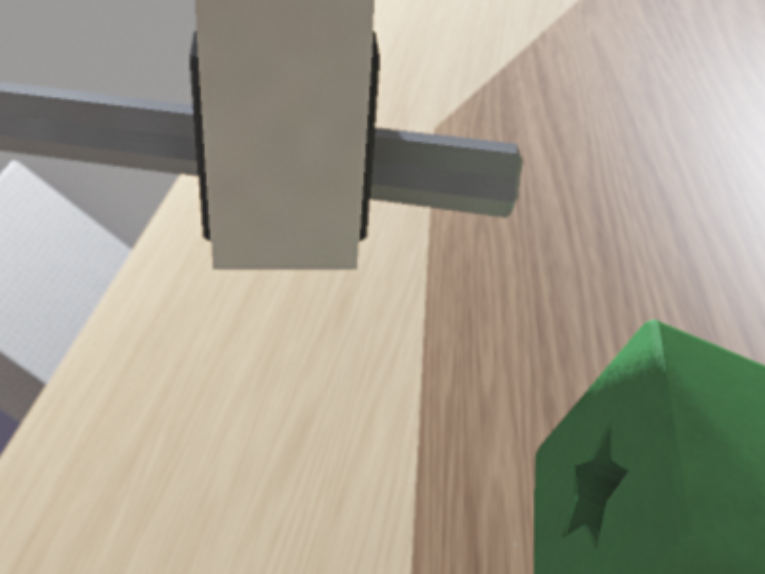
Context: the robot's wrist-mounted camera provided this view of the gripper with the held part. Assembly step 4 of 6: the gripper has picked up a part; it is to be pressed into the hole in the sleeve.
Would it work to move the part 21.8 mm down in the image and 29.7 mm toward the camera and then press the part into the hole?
No. Swing the part's rear end 14.9° up in the image and 8.8° toward the camera, pivoting on its tip. Turn it 2.5° clockwise, as seen from its rear end. Then make that move, and push it straight in.
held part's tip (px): x=518, y=180
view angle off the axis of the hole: 66.2°
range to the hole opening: 7.1 cm
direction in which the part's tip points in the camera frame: [0.98, 0.12, -0.15]
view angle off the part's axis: 83.7°
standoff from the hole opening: 6.0 mm
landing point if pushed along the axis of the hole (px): x=570, y=202
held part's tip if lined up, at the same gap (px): x=514, y=454
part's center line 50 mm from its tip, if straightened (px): x=87, y=1
